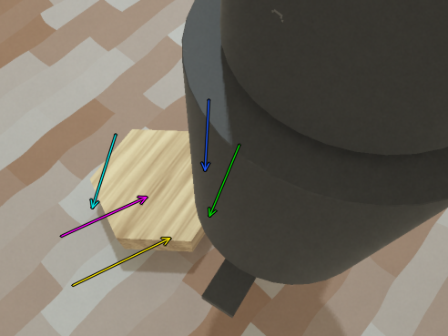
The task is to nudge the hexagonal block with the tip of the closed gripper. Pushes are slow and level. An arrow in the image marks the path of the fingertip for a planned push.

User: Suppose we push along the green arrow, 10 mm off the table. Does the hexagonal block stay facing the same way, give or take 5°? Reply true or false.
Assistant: false
